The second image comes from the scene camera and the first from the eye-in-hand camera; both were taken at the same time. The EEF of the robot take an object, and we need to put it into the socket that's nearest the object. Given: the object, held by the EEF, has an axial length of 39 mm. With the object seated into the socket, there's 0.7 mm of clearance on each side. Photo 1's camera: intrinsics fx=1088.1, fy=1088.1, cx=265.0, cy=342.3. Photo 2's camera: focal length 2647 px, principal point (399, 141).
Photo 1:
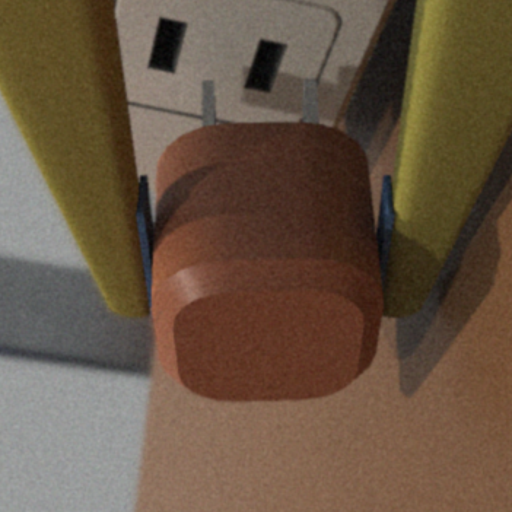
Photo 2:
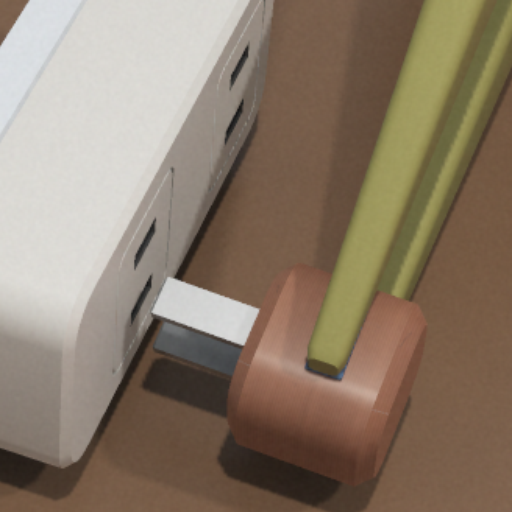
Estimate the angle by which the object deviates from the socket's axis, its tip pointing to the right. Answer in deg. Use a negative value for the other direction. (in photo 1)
-2
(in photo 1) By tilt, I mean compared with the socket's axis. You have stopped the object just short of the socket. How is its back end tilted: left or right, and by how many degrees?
Right, 2°
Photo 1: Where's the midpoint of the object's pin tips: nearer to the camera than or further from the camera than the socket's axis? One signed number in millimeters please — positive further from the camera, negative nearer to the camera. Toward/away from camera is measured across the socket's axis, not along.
3.2
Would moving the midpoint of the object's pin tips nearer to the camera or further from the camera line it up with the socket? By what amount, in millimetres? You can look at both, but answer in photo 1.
Nearer, 3.2 mm
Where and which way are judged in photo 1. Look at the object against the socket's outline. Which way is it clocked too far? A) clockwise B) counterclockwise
B
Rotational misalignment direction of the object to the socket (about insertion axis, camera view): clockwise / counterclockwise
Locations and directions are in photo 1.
counterclockwise
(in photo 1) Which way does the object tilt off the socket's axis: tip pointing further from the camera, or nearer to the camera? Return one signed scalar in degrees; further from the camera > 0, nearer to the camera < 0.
-1
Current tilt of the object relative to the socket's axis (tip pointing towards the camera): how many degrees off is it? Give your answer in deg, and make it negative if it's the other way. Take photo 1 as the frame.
1
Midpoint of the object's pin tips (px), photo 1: (258, 95)
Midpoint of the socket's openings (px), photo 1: (216, 56)
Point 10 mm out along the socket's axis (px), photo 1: (214, 112)
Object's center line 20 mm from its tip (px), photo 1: (263, 217)
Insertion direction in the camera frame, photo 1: [0.00, -0.83, 0.56]
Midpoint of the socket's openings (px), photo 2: (143, 271)
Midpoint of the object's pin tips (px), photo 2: (158, 313)
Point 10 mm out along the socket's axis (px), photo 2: (206, 292)
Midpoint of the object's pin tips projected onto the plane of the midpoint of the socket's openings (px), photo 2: (136, 306)
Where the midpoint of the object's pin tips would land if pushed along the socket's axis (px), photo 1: (259, 77)
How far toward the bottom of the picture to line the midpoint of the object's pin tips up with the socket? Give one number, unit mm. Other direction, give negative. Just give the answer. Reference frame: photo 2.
-5.2
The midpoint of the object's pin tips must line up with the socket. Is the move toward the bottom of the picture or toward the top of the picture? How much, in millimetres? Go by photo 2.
Up, 5.2 mm
